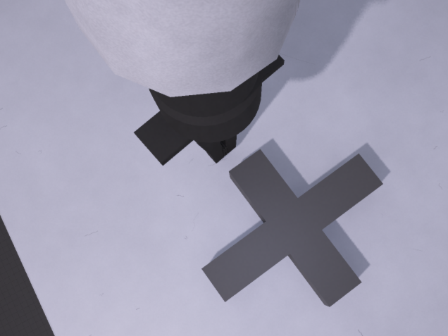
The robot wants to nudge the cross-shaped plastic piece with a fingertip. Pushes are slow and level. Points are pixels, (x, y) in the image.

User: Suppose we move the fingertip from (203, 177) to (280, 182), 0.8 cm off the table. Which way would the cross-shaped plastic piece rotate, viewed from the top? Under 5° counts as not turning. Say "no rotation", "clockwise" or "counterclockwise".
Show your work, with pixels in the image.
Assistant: In the image, it goes mostly right.
The center of mass is at (292, 227).
The push's line passes above the center of mass.
Pushing right, above the center of mass, turns it clockwise.
Answer: clockwise
